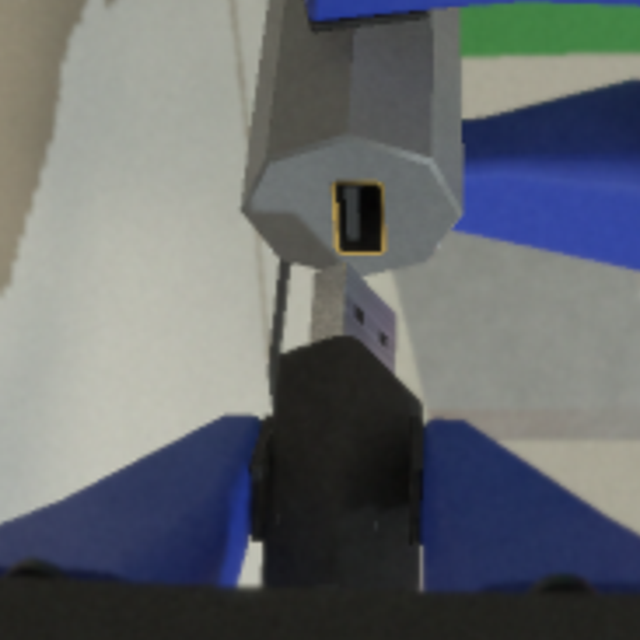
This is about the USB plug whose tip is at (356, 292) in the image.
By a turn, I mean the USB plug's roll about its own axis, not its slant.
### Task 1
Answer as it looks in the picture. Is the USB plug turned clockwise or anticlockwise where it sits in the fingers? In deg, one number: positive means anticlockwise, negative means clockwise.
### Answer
29

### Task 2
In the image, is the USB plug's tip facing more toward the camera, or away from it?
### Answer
away
